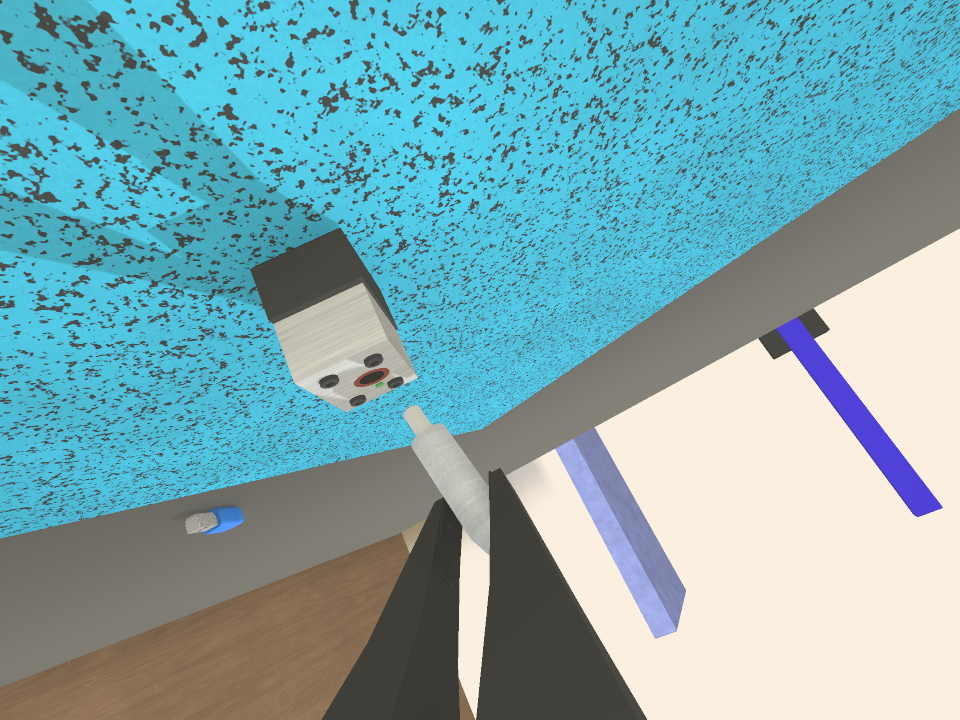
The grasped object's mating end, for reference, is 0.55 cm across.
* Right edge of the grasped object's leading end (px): (415, 406)
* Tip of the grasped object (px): (410, 409)
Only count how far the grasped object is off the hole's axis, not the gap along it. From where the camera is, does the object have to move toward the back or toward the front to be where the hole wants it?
front
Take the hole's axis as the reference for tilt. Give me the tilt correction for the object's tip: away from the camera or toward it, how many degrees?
Toward the camera, 14°
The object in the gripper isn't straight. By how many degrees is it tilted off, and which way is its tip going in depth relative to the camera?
14°, tip away from the camera
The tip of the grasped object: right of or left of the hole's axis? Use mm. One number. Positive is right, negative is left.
+6
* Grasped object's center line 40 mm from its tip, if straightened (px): (466, 538)
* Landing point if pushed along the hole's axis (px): (409, 407)
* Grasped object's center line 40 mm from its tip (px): (485, 520)
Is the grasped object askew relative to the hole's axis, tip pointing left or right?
Left
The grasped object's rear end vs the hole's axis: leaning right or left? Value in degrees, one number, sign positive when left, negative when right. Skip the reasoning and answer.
-9
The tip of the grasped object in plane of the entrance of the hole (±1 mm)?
Yes
